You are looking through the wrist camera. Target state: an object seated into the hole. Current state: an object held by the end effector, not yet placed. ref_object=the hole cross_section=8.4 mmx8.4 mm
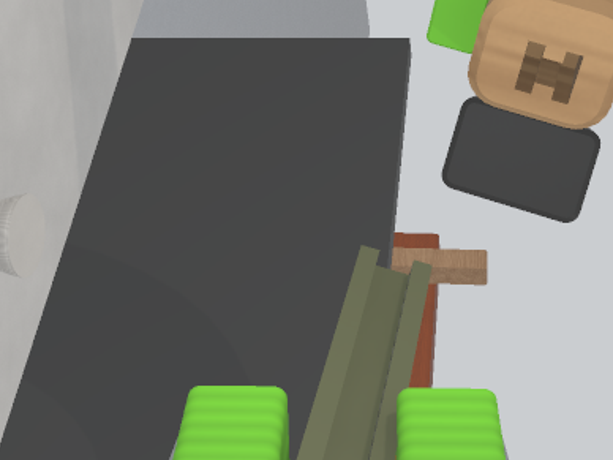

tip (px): (388, 283)
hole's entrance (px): (548, 73)
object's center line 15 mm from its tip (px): (365, 376)
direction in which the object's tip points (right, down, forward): [0.17, -0.47, 0.87]
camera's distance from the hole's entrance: 16.6 cm
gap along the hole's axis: 57.7 mm
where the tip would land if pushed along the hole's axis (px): (475, 64)
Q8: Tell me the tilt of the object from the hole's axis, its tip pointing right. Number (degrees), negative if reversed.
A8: -4.8
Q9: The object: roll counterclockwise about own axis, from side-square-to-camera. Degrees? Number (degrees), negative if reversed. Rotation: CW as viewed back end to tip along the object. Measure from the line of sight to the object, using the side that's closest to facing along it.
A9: -1.7
